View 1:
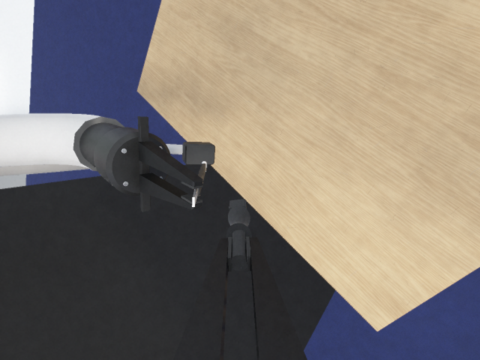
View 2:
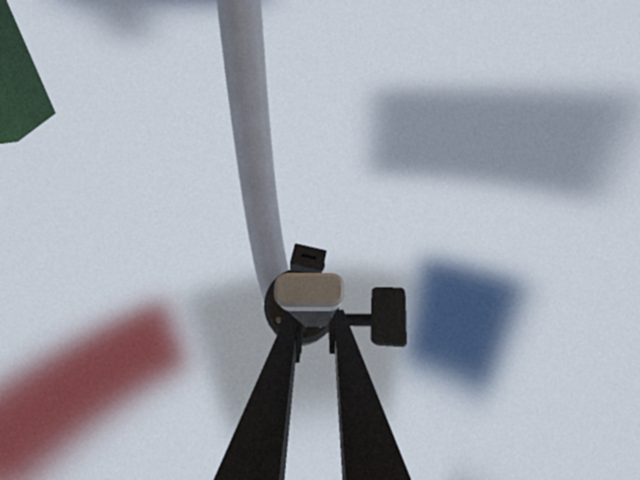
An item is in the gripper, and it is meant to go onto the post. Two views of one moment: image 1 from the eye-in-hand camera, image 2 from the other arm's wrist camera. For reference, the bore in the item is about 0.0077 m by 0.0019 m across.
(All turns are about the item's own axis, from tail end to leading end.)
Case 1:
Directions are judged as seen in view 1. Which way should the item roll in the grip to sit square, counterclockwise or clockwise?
Clockwise
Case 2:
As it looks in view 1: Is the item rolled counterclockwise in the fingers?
Yes
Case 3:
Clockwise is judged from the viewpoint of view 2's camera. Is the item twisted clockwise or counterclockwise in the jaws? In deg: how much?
6° clockwise
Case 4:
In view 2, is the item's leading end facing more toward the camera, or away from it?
Toward
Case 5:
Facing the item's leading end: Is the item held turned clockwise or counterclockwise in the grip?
Clockwise
